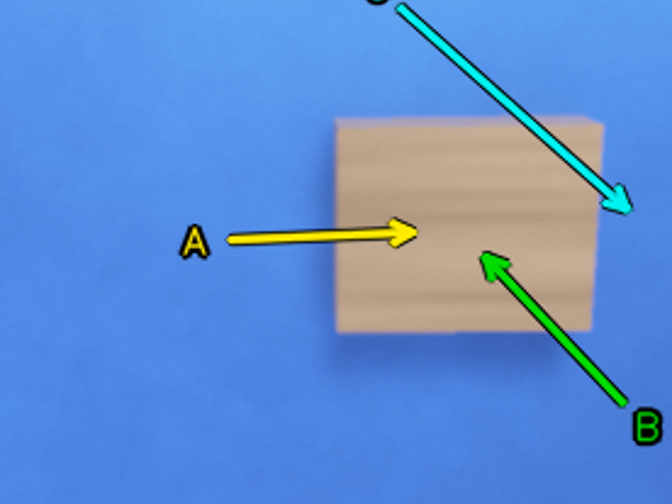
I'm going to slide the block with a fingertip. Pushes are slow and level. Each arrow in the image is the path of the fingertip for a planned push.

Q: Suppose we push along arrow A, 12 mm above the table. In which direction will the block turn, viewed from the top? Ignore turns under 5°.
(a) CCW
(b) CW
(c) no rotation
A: c
